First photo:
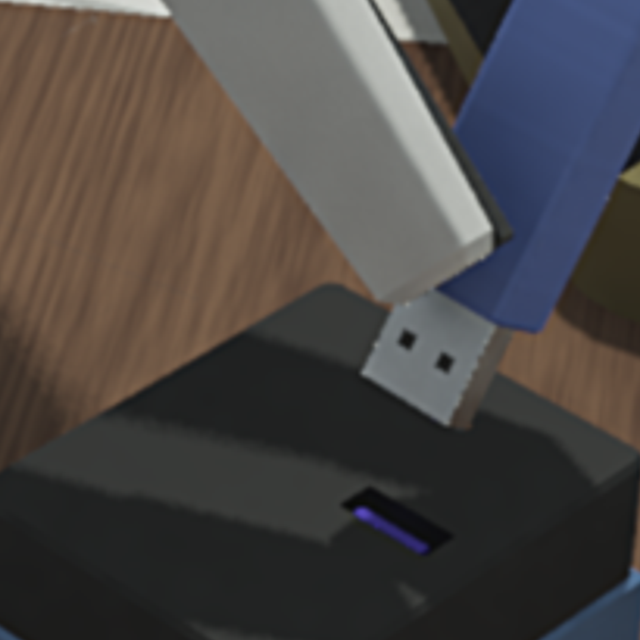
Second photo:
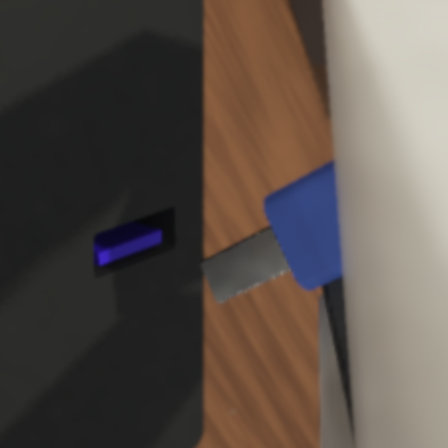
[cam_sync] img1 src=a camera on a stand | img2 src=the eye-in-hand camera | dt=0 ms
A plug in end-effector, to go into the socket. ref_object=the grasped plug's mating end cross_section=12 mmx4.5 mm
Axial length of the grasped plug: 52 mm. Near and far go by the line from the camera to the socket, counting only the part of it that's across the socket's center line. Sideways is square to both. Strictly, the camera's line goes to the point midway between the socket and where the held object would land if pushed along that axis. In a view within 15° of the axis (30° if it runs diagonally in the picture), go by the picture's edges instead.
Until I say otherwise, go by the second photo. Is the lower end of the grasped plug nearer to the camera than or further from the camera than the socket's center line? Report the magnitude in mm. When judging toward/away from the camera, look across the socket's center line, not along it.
Further, 0.1 mm
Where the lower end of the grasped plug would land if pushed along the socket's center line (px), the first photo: (406, 519)
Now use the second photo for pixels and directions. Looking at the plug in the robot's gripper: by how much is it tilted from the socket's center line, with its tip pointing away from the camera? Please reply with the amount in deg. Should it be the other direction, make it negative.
15
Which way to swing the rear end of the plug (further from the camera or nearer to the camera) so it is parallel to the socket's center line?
Further
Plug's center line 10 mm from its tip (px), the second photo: (311, 233)
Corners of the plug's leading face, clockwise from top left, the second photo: (197, 262), (271, 231), (289, 271), (216, 305)
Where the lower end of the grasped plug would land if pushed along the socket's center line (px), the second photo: (139, 232)
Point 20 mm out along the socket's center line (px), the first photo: (406, 367)
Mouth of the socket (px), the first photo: (397, 520)
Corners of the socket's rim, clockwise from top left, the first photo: (337, 504), (369, 484), (456, 536), (425, 557)
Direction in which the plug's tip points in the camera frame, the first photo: [-0.42, 0.87, 0.26]
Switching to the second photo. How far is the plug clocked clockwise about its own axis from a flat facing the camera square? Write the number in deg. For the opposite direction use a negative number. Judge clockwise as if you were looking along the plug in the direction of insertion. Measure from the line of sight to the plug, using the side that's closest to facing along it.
2
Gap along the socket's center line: 15.3 mm
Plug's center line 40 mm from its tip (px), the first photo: (585, 49)
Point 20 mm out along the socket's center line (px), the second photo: (276, 289)
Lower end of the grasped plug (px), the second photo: (244, 267)
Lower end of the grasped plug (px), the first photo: (413, 402)
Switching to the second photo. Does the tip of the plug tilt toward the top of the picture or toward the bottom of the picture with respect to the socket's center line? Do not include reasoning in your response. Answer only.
Down
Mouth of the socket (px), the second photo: (136, 241)
